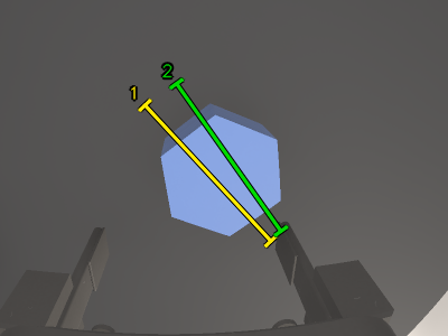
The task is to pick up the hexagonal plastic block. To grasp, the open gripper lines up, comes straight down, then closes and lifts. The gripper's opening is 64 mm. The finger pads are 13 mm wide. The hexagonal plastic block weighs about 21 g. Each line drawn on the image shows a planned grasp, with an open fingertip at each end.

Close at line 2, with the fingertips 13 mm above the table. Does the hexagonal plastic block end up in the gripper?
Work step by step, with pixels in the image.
Open fingertips: (176, 83) and (280, 231)
Way in: clear.
The fingers overlap it by 8 mm from their tips.
Width at the pads: 34 mm
Once gripped, the pads press on it head-on.
Weight: about 21 g
Center of mass: (220, 168), 5 mm horizontally from the middle of where it's gripped
The pads can hold that.
Answer: Yes.
